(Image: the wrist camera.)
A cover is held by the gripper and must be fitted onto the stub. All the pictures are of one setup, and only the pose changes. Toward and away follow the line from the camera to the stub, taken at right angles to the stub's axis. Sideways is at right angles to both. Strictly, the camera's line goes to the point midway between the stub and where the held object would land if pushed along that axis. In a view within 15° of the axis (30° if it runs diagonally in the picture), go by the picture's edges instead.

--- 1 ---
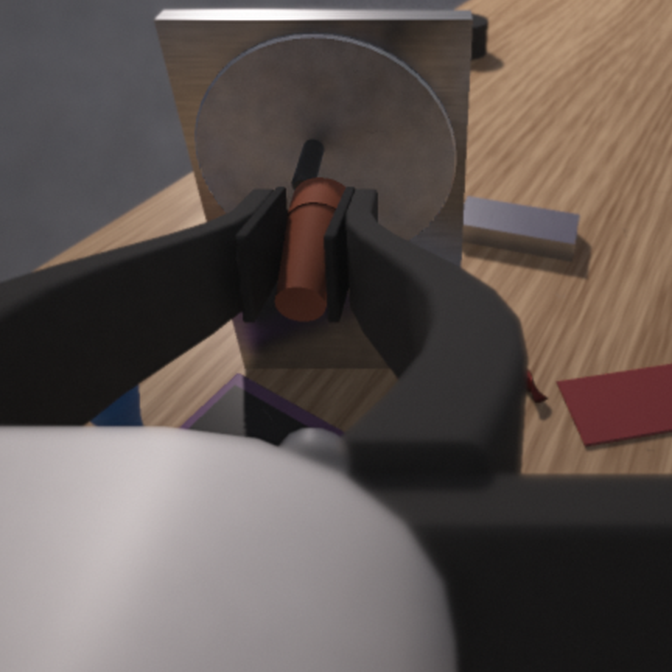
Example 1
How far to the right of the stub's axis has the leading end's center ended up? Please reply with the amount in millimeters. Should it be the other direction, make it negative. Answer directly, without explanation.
6.1

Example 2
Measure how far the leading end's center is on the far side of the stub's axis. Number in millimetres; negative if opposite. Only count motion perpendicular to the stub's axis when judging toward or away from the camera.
-3.7

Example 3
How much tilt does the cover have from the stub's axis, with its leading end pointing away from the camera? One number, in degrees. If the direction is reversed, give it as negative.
-3.9

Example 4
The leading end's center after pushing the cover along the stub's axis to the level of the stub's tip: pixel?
(328, 181)

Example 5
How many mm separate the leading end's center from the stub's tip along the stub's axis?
9.3 mm

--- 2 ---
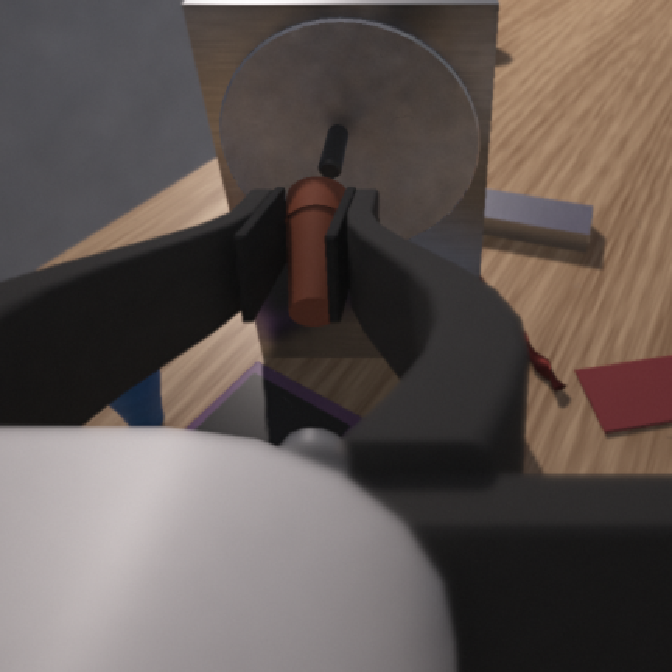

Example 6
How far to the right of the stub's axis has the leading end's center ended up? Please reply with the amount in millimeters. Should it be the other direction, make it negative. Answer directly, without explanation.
-1.1

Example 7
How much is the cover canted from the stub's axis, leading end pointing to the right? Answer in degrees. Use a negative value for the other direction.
-8.1

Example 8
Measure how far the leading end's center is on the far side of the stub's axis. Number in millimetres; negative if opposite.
0.7

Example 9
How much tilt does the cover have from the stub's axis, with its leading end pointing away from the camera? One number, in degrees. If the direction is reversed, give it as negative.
-8.3

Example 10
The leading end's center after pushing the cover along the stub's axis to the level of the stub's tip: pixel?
(324, 172)

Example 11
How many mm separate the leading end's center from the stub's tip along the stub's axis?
12.2 mm

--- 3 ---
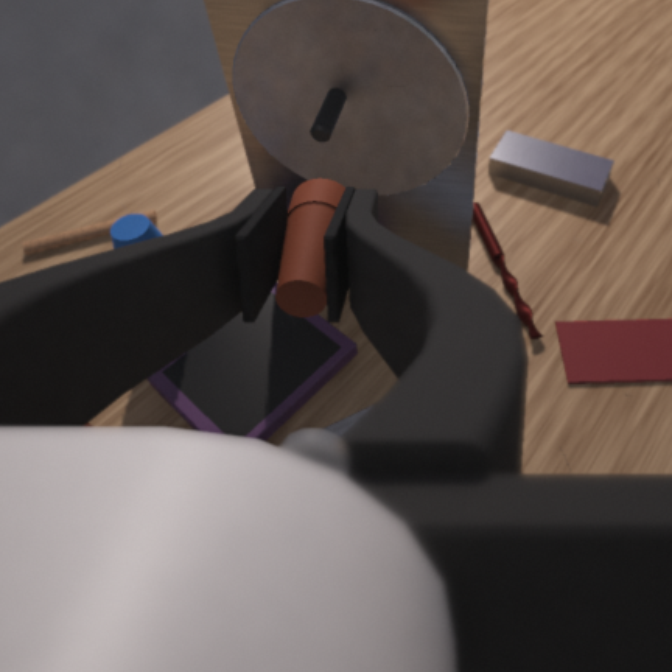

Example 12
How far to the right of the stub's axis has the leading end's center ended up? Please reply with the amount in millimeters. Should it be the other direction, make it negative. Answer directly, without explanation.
7.7

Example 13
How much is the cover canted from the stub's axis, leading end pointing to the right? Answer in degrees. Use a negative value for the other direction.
-4.3

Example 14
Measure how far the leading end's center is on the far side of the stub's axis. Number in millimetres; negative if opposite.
-7.7

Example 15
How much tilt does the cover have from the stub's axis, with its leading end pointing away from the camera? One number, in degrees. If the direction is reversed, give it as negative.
12.5

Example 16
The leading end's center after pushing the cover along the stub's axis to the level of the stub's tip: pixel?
(352, 127)

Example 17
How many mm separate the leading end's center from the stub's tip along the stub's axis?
30.5 mm

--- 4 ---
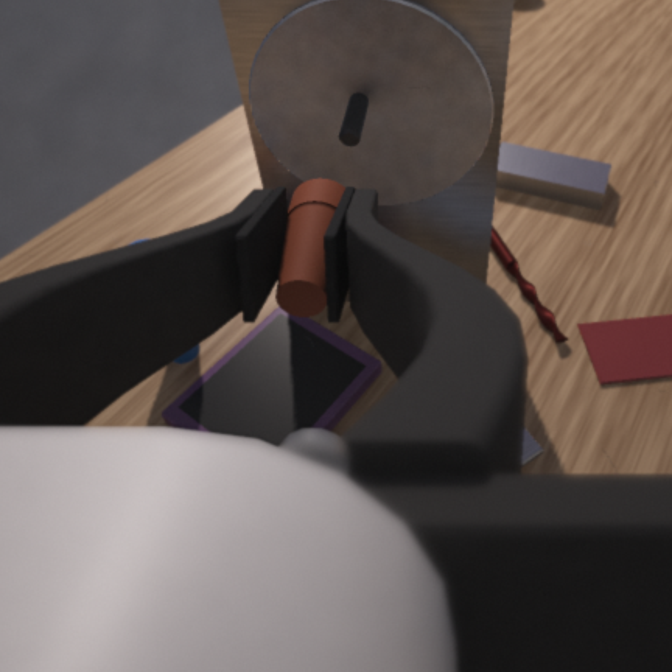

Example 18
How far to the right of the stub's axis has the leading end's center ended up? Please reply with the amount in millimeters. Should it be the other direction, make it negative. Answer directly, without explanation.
-2.0

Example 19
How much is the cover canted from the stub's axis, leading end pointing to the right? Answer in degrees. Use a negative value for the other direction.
-1.5

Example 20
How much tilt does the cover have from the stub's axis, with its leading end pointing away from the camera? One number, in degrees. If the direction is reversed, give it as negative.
7.1

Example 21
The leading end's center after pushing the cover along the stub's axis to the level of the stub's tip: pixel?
(341, 138)

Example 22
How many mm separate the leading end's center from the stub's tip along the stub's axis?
27.5 mm

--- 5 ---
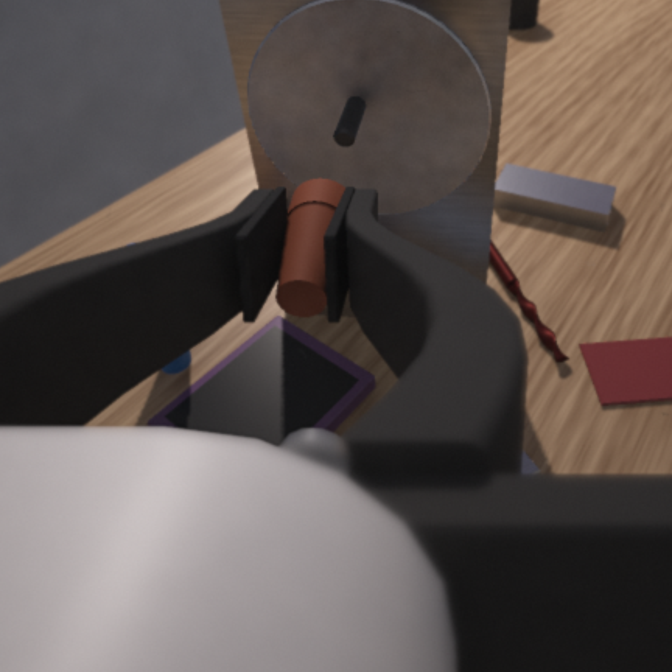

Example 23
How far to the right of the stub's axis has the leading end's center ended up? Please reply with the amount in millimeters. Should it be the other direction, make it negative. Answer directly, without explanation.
0.8

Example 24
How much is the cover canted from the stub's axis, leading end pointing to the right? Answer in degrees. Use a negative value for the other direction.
-3.9

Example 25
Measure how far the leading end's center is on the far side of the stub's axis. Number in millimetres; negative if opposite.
2.0

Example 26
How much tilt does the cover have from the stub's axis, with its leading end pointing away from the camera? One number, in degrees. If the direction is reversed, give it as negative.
4.3

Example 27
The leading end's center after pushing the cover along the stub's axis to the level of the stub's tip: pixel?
(344, 146)

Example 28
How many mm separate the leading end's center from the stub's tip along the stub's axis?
26.5 mm
